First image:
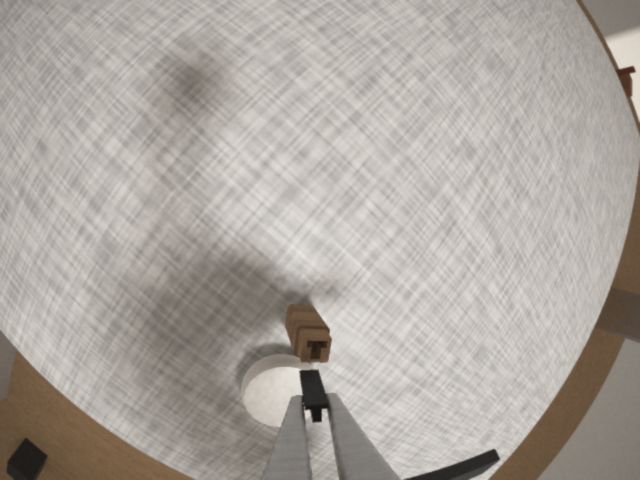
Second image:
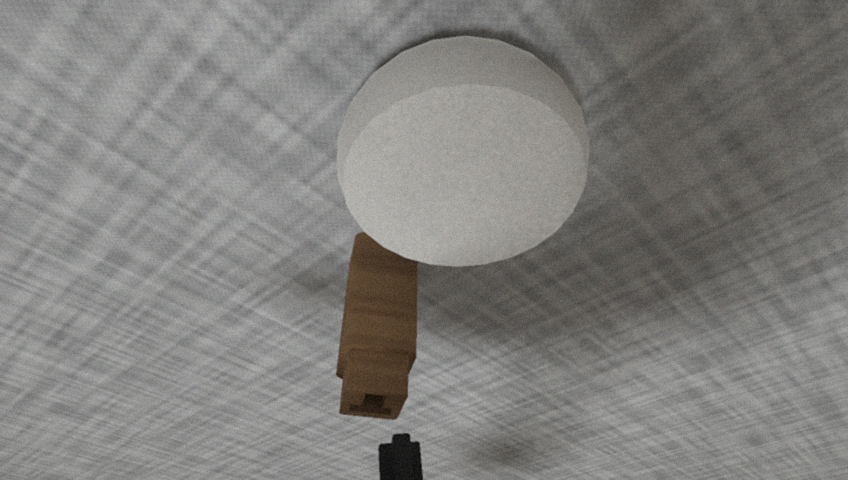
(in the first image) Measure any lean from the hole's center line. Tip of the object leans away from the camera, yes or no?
Yes

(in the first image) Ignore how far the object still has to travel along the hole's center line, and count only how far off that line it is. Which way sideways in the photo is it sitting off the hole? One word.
left

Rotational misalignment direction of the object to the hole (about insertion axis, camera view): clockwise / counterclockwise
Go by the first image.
counterclockwise

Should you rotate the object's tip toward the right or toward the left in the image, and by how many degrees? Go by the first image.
Toward the left, 4°

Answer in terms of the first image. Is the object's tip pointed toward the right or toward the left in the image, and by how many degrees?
Toward the right, 4°

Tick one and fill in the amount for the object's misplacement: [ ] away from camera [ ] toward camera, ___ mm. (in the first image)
Away from camera, 6.2 mm

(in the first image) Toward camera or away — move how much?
6.2 mm toward the camera.

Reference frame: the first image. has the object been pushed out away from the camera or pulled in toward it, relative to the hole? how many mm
pushed out away from the camera, 6.2 mm
